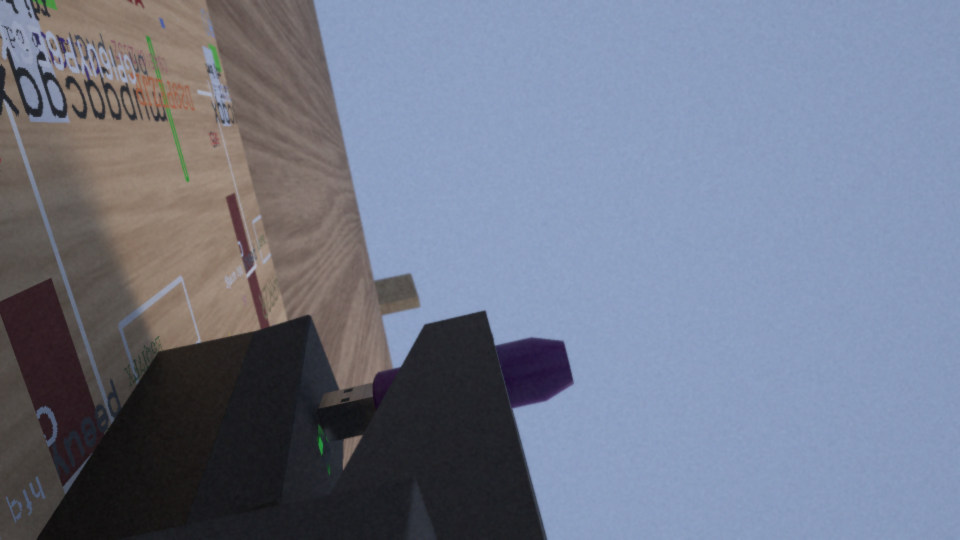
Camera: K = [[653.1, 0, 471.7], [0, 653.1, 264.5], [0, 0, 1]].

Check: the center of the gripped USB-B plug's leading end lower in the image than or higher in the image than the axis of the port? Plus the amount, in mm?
5.9 mm higher

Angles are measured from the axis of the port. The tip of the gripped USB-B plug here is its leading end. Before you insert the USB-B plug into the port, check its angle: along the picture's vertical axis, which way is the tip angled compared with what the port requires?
Up

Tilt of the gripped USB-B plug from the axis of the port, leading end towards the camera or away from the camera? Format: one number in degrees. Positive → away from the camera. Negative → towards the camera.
+8.5

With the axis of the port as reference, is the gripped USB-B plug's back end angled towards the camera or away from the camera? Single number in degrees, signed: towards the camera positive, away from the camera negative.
+8.5

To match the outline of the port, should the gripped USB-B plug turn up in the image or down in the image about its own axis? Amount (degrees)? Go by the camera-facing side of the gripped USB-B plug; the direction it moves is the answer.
0.0°
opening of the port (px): (324, 447)
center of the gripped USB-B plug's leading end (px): (325, 416)
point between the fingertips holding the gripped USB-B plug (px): (472, 373)
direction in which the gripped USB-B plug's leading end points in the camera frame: [-0.97, 0.23, 0.09]
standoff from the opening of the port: 1.8 mm
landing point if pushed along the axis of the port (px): (317, 418)
